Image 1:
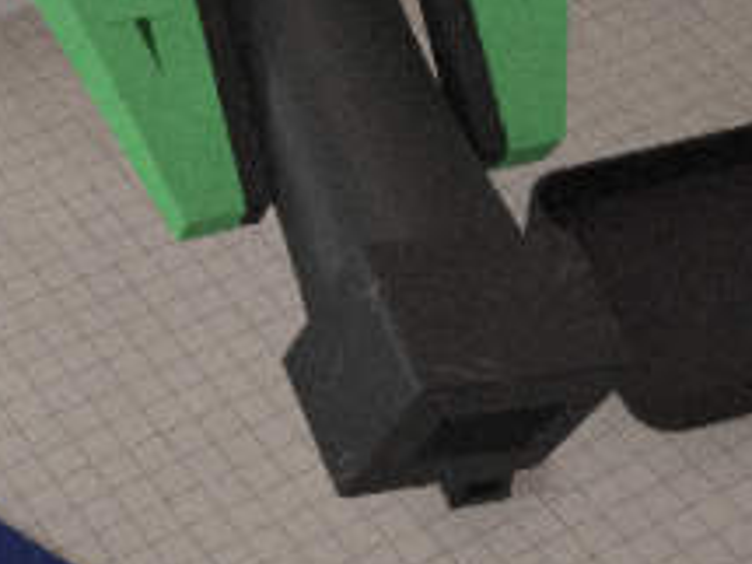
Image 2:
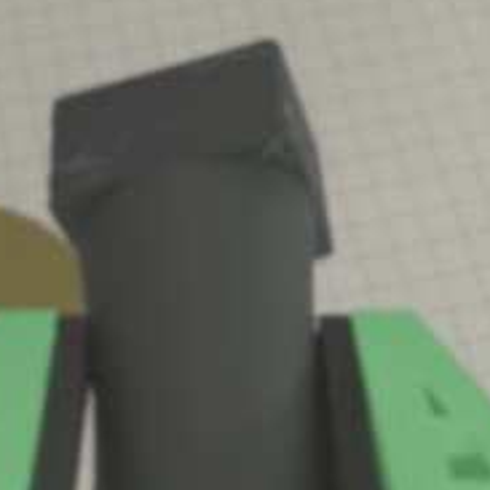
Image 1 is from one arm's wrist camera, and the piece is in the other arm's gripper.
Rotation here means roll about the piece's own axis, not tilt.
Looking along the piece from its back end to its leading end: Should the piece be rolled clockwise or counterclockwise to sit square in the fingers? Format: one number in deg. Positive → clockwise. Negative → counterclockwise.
18
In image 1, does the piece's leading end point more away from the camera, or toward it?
toward
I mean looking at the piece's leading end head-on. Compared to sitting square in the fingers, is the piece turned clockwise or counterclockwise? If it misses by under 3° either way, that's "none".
clockwise
